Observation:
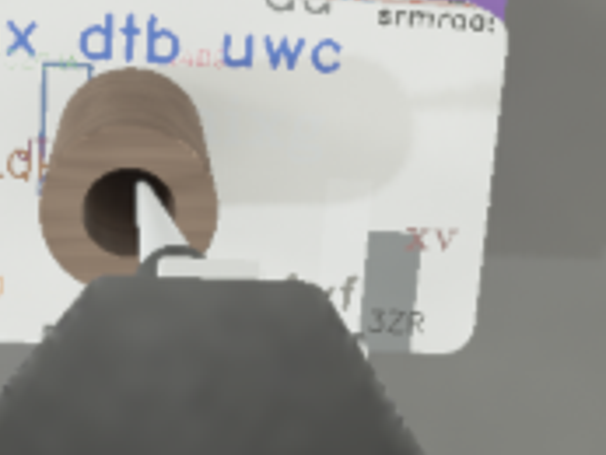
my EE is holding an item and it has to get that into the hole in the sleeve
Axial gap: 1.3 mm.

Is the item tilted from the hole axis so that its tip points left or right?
Left
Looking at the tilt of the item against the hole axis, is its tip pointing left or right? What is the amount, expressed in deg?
Left, 4.5 degrees
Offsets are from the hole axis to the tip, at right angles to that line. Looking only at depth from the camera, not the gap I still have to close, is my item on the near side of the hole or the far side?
It's on the near side.
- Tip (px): (142, 187)
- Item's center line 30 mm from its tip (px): (161, 244)
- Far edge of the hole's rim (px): (129, 257)
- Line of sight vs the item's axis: 15.4 degrees
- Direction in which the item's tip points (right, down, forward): [-0.20, -0.20, 0.96]
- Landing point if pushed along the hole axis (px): (142, 185)
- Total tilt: 4.7 degrees
